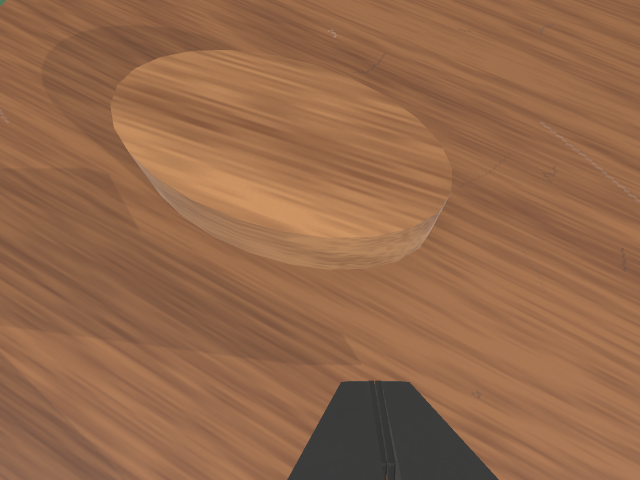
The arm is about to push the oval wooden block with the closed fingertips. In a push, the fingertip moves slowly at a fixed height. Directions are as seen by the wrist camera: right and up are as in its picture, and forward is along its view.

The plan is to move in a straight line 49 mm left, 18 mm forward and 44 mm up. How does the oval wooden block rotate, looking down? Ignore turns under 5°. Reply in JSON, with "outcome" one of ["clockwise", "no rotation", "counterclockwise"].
{"outcome": "clockwise"}

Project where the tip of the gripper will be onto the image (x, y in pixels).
(176, 193)

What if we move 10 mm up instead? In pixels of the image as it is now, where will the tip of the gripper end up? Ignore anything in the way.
(372, 343)
